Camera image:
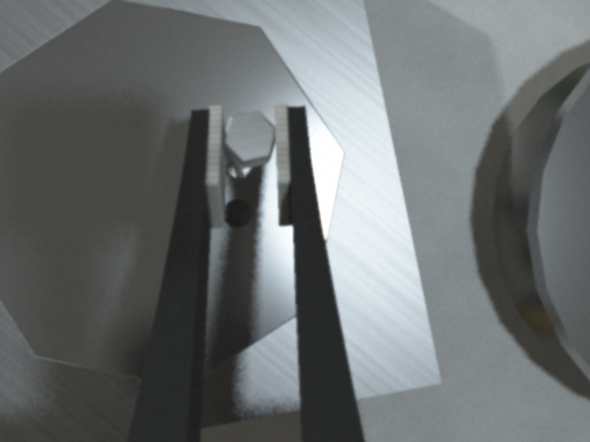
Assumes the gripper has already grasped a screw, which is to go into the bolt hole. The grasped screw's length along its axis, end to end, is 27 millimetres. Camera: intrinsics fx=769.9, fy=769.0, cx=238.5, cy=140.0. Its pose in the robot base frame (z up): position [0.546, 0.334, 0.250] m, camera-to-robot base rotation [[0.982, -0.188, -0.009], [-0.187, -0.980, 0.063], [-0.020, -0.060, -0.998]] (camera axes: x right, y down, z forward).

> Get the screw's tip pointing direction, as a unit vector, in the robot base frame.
[-0.12, -0.14, -0.98]
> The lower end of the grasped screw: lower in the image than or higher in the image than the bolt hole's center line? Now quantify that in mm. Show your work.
Tip at [239, 164], bolt hole at [237, 213]
Gap along the axis ≈ 26.5 mm
Pushed straight in, it lands at [241, 167]
Its miss has a component of 46.1 px toward the top of the picture
Scale that way ≈ 4.02 px/mm
Offset = 46.1 / 4.02 = 11.5 mm
Answer: higher, 11.5 mm
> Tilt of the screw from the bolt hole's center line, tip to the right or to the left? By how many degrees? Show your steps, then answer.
Tip at [239, 164]
20 mm back along its center line: [247, 145]
If it were straight, that would be at [237, 161]
The difference has a component of 9.6 px to the right
At about 5.28 px/mm, that's 9.6 / 5.28 = 1.8 mm
Its back end leans asin(1.8 / 20) = 5° that way, so its tip points to the left
Answer: left, 5 degrees
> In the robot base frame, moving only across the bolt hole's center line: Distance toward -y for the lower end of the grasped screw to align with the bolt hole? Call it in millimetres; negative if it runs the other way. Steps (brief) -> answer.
Move to the right ≈ -1.0 mm, along [0.98, -0.19, 0.00]
Move toward the bottom of the picture ≈ 11.5 mm, along [-0.19, -0.98, 0.00]
y: -1.0 × -0.19 + 11.5 × -0.98 = -11.1 mm
Answer: 11.1
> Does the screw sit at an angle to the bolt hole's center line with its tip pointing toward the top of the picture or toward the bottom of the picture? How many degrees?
down, 9 degrees
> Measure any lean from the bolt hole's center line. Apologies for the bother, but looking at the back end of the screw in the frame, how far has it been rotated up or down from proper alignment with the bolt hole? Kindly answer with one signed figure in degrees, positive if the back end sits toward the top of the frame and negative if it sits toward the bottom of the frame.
+9°
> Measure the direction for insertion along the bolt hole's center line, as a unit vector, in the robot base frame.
[0.00, 0.00, -1.00]
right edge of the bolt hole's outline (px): [252, 213]
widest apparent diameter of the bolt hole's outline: 29 px
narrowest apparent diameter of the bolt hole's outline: 29 px
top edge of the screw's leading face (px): [239, 151]
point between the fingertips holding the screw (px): [250, 127]
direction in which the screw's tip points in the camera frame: [-0.07, 0.22, 0.97]
